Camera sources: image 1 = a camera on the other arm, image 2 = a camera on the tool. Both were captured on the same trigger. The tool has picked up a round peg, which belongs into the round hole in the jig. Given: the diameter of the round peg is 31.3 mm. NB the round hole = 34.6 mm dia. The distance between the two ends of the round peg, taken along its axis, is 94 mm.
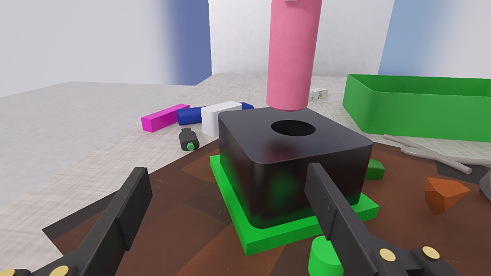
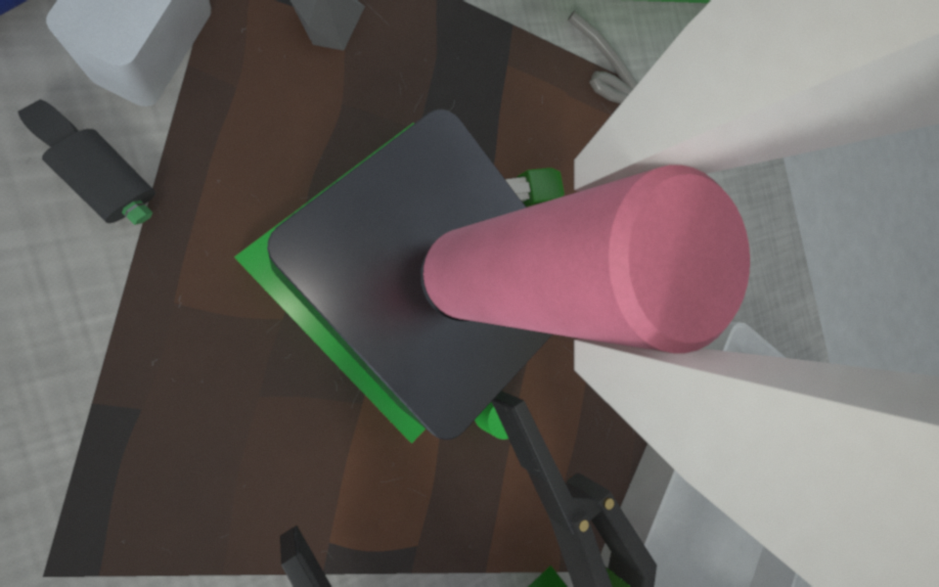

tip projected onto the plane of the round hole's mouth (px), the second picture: [447, 277]
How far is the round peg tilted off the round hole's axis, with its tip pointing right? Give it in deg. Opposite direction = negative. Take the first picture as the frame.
-1
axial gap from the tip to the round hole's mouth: 17.2 mm
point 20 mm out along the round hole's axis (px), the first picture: [295, 102]
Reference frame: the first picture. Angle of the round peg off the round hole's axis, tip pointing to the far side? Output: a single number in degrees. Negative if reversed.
3
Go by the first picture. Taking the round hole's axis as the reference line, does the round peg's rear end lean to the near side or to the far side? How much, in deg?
3° to the near side
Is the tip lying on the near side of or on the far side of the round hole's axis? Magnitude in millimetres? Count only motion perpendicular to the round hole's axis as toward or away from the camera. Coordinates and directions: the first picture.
1.0 mm to the far side
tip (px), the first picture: [286, 105]
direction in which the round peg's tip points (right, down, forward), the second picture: [-0.40, 0.00, 0.92]
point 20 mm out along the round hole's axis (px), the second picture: [484, 272]
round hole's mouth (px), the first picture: [292, 127]
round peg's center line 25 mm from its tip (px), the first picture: [289, 71]
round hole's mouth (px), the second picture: [463, 276]
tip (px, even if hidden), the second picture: [464, 273]
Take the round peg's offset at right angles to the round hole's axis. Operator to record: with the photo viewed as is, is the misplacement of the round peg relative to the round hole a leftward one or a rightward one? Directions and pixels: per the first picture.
Leftward
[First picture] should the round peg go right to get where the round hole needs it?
yes
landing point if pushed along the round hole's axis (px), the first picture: [284, 126]
